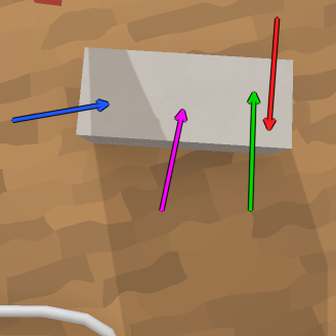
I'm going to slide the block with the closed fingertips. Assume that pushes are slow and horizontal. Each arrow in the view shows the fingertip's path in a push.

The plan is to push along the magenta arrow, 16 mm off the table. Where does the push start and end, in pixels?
From (161, 210) to (182, 111)

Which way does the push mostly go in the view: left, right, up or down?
up

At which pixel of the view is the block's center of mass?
(184, 105)

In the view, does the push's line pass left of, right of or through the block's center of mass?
Through it

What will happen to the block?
It slides along with almost no turn.
